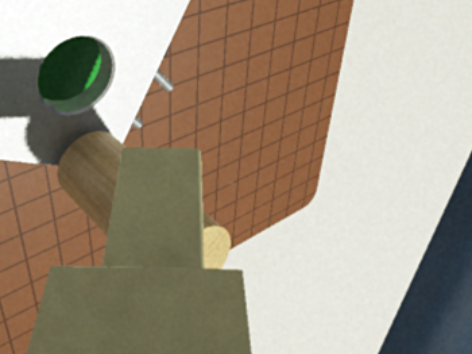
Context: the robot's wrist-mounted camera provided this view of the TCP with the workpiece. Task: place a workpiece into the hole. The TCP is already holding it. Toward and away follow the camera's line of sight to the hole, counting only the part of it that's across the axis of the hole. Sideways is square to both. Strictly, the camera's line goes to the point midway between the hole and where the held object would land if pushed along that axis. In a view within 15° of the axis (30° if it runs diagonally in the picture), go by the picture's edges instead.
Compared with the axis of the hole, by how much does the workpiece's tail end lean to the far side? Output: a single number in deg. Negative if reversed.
0
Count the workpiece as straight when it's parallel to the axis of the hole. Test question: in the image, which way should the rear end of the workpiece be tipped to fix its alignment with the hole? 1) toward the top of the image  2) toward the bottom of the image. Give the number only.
2
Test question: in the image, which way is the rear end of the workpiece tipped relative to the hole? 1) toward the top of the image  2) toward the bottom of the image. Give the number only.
1
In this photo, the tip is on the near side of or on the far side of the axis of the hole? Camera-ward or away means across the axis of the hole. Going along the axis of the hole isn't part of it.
far side
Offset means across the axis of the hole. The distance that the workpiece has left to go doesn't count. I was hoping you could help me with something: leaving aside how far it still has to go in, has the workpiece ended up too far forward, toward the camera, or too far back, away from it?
back
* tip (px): (90, 163)
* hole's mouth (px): (77, 76)
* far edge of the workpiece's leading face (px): (108, 180)
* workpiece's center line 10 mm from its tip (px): (111, 184)
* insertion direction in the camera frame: [-0.57, -0.46, 0.68]
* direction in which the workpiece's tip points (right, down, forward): [-0.61, -0.43, 0.67]
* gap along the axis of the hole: 1.6 mm
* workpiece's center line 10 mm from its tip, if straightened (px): (110, 185)
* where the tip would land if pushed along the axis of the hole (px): (87, 160)
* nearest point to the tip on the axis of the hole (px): (81, 78)
